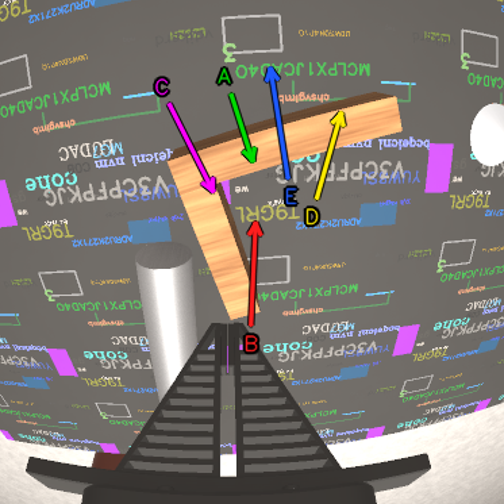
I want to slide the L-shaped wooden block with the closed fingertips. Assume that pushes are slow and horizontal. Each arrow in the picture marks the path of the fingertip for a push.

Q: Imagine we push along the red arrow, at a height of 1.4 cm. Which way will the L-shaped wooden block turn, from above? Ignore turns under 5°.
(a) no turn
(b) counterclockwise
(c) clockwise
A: a
